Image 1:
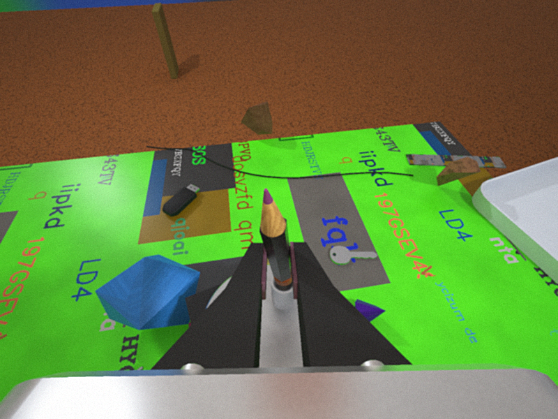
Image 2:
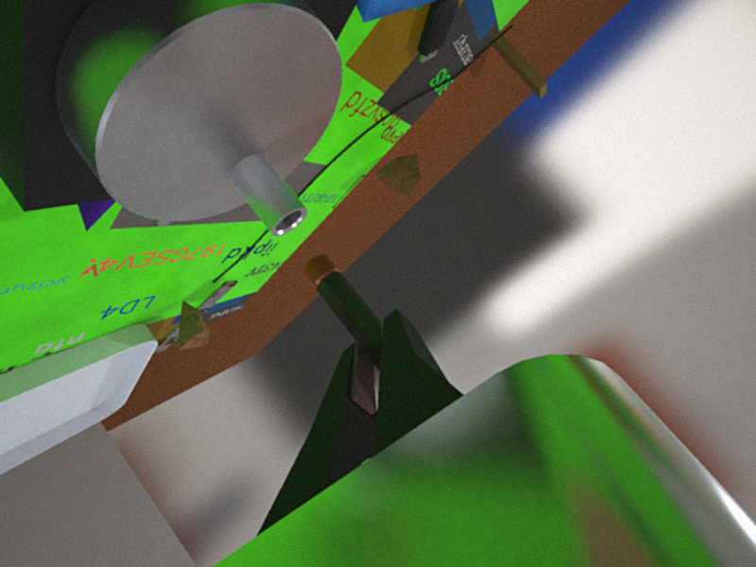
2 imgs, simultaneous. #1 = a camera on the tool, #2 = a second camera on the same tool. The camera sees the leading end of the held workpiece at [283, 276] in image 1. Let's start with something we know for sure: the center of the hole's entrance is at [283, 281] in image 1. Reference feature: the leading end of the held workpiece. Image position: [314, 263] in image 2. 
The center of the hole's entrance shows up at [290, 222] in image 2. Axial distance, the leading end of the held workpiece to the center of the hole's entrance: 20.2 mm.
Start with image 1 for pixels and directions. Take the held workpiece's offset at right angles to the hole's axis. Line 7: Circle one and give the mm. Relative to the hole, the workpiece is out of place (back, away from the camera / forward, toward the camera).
Forward, toward the camera, 7.1 mm

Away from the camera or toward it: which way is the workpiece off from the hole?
toward

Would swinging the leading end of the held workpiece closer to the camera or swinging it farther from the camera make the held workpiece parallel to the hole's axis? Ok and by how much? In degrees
Closer, 10.1°
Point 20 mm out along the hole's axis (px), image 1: [284, 265]
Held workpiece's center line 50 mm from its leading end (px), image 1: [276, 240]
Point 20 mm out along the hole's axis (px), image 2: [321, 262]
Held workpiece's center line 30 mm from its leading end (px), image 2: [365, 327]
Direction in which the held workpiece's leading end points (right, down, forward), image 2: [-0.62, -0.73, 0.29]
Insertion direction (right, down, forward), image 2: [-0.62, -0.78, 0.11]
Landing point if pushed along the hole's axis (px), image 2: [281, 220]
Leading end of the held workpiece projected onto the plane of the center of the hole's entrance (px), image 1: [283, 291]
